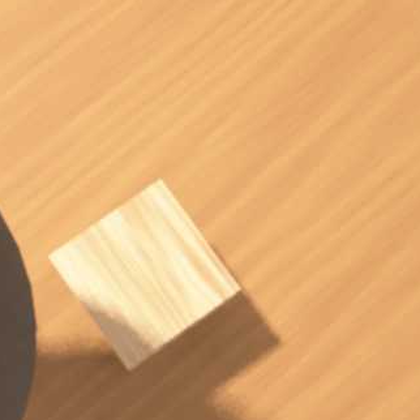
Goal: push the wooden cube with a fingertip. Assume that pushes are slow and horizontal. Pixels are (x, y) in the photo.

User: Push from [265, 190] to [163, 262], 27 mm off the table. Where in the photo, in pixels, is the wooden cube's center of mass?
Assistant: [143, 282]

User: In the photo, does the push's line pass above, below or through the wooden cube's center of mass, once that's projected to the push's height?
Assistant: Through it

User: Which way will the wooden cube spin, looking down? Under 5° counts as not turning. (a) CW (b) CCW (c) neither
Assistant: c
